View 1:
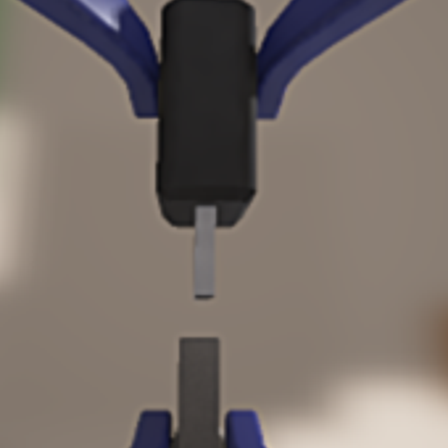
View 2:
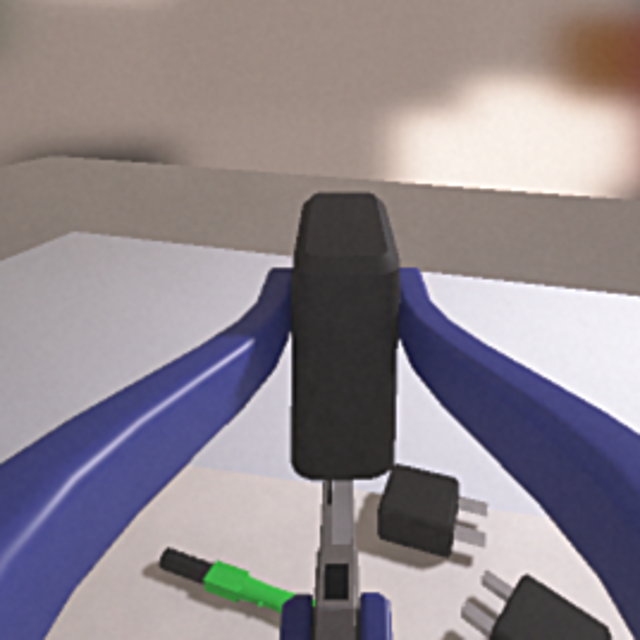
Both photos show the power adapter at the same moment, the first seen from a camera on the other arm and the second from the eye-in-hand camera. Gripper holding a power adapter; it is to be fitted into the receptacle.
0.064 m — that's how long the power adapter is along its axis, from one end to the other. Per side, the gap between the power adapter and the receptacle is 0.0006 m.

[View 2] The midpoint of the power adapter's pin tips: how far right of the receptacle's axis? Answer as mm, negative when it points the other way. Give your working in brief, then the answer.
Leading end at (340, 487), receptacle at (337, 532)
Gap along the axis ≈ 8.0 mm
Pushed straight in, it lands at (340, 520)
Its miss has a component of 2.9 px right
Scale that way ≈ 4.34 px/mm
Offset = 2.9 / 4.34 = 0.7 mm
Final answer: +0.7
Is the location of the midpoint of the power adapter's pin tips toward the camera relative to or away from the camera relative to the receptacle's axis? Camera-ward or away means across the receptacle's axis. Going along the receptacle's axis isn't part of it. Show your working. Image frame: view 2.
View 2: leading end at (340, 487), receptacle at (337, 532)
View 1: leading end at (202, 299), receptacle at (199, 336)
Let g be the gap along the axis, d the offset away from view 2's camera, and s the offset to the right in view 2
s ≈ 0.7 mm
In view 2 it looks 7.9 mm out along the axis: 0.72 g + 0.7 d = 7.9
In view 1 it looks 8.0 mm out along the axis: 1.0 g = 8.0
Solving: g = 8.0 mm, d = 3.1 mm
Final answer: Away
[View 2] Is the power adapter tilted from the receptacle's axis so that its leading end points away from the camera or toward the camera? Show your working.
Leading end at (340, 487)
50 mm back along its center line: (344, 280)
If it were straight, that would be at (343, 277)
The difference has a component of 3.1 px toward the camera
At about 1.98 px/mm, that's 3.1 / 1.98 = 1.6 mm
Its rear end leans asin(1.6 / 50) = 2° that way, so its leading end points away from the camera
Final answer: Away
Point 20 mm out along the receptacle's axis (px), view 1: (200, 244)
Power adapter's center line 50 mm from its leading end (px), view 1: (205, 89)
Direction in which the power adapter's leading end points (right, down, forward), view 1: [-0.01, 0.98, -0.22]
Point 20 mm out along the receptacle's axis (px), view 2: (338, 448)
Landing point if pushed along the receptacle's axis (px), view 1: (202, 336)
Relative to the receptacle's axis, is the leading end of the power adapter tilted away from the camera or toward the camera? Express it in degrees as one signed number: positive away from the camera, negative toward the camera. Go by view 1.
+2
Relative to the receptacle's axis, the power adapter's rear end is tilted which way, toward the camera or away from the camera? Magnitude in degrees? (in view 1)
Toward, 2°
